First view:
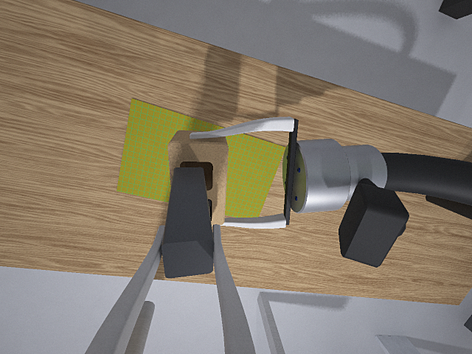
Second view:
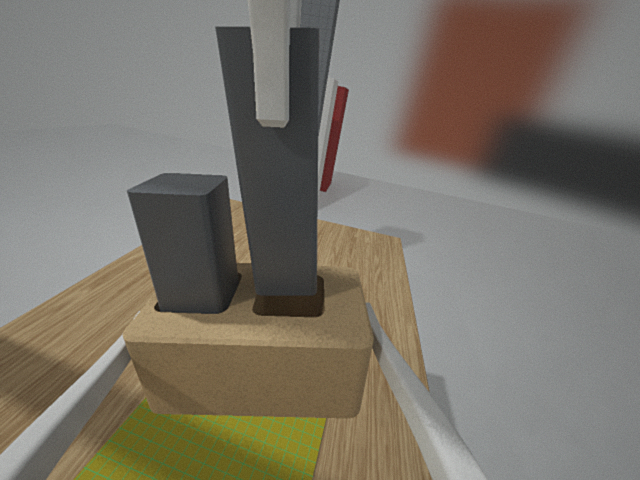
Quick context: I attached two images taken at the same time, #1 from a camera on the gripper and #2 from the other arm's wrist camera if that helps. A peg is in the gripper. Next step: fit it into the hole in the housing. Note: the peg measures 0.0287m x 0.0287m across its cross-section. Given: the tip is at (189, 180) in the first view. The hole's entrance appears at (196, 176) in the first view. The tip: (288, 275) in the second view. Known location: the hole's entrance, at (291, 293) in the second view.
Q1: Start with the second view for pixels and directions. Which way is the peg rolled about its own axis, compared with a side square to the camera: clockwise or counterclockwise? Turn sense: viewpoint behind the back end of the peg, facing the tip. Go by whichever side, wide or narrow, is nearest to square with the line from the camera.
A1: Clockwise

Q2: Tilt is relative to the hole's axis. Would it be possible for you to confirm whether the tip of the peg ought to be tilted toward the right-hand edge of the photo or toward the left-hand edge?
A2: It ought to be tilted toward the left-hand edge.

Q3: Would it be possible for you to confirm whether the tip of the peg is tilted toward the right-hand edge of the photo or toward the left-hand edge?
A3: It is tilted toward the right-hand edge.

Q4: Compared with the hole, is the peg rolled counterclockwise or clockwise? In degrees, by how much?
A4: 0°

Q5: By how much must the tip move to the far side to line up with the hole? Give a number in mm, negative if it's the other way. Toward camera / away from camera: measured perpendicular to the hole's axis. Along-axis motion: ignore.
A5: -7

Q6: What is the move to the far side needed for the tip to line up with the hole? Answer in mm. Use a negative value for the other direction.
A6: -7

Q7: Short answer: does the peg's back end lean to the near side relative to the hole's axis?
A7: Yes

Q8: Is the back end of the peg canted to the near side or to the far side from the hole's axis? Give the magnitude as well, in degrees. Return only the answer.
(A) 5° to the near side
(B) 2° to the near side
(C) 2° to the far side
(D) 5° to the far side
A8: A
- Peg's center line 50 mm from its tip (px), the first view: (189, 210)
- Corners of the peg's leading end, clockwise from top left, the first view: (173, 167), (203, 167), (203, 191), (175, 193)
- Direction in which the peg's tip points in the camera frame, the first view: [-0.20, -0.46, 0.87]
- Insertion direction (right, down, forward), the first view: [-0.11, -0.43, 0.90]
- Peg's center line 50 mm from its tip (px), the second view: (282, 179)
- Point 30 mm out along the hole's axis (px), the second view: (291, 238)
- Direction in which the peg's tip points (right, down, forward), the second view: [-0.01, 0.84, 0.54]
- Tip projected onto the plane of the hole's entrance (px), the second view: (288, 284)
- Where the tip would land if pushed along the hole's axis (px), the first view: (189, 178)

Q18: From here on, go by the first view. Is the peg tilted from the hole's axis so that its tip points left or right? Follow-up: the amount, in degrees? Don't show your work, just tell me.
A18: Left, 6°

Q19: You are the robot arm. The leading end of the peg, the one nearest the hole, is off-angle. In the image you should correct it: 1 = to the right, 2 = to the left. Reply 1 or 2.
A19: 1
